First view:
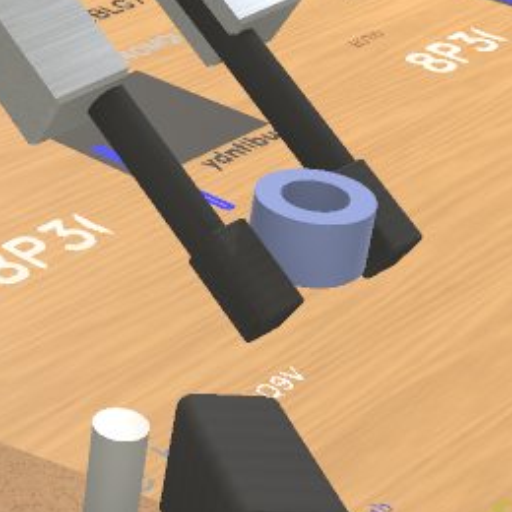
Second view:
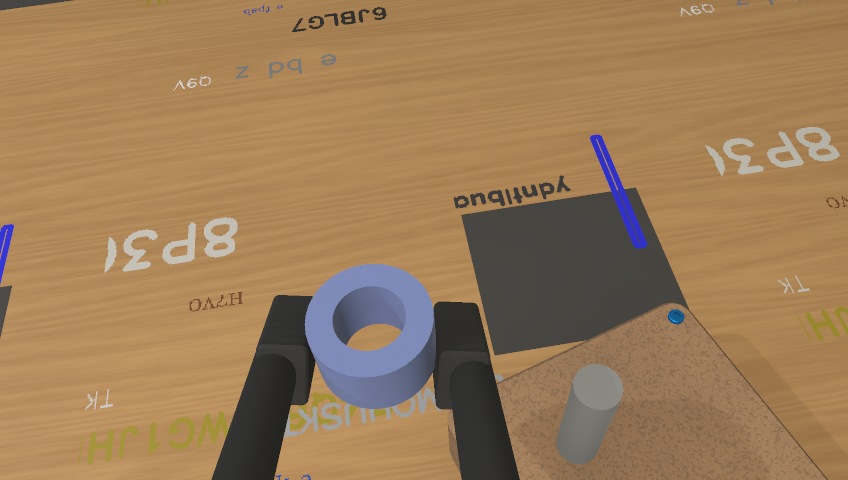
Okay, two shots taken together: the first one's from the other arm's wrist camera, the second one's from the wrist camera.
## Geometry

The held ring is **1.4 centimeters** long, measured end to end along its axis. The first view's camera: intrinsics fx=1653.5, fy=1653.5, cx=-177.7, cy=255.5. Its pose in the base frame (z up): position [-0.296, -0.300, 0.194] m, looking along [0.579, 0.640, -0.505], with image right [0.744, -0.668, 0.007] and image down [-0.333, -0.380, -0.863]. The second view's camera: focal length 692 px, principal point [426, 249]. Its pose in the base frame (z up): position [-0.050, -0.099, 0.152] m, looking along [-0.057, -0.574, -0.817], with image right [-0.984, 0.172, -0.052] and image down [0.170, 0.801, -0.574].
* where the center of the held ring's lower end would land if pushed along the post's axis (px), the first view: [287, 350]
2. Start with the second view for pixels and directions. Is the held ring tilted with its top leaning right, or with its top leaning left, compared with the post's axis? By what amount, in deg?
0°
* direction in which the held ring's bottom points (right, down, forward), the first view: [-0.01, 0.86, 0.51]
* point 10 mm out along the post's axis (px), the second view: [605, 365]
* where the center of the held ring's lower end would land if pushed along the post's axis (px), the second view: [388, 398]
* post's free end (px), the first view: [121, 424]
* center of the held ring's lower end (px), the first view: [304, 258]
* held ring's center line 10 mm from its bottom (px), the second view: [371, 327]
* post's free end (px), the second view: [598, 386]
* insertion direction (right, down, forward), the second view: [0.05, 0.57, 0.82]
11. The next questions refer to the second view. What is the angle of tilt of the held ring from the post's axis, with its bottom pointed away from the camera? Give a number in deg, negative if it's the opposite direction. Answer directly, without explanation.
0
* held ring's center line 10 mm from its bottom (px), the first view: [312, 212]
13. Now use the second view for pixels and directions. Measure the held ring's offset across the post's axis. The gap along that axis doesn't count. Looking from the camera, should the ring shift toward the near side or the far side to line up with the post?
Far side
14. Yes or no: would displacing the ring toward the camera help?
No
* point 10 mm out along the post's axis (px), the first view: [126, 379]
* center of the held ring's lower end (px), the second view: [377, 353]
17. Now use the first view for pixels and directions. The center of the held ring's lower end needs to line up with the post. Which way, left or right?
left
